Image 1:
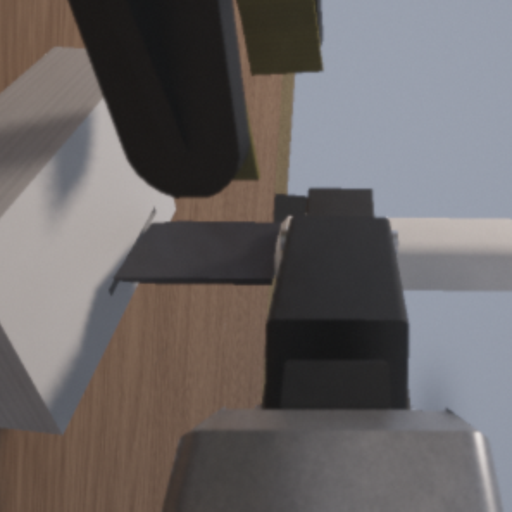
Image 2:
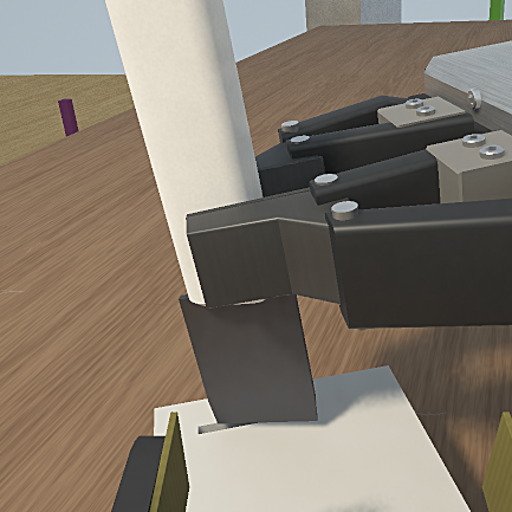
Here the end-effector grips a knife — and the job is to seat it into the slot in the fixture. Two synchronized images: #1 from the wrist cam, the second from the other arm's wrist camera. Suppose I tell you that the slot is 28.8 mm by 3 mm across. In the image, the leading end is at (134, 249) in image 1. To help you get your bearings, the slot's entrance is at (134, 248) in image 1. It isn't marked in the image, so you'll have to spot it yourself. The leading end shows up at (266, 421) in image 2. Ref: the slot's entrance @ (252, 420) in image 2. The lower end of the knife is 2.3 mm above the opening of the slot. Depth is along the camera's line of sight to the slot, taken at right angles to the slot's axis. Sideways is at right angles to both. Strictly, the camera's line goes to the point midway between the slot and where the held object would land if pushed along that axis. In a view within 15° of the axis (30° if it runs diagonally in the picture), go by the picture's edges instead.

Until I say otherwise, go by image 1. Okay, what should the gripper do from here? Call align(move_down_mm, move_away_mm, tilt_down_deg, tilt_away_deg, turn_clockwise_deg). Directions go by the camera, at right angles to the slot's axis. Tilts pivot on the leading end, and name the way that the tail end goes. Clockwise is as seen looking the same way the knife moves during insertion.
align(-0.3, 5.4, 4, -4, -19)
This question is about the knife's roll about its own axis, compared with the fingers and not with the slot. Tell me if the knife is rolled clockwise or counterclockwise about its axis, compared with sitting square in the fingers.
Clockwise
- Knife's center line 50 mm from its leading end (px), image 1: (319, 251)
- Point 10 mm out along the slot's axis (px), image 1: (169, 251)
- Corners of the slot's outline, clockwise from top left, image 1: (154, 205), (156, 212), (111, 297), (108, 289)
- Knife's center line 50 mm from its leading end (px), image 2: (225, 251)
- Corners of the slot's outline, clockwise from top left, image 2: (197, 426), (304, 406), (306, 413), (198, 434)
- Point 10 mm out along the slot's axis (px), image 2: (248, 389)
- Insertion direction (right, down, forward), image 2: [0.07, 0.91, 0.42]
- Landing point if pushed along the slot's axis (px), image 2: (267, 428)
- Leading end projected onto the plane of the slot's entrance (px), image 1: (125, 248)
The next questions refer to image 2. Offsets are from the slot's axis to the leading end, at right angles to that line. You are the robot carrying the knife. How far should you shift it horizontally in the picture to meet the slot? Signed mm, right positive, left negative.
-3.7 mm
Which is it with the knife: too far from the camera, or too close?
Too close to the camera, 3.9 mm.
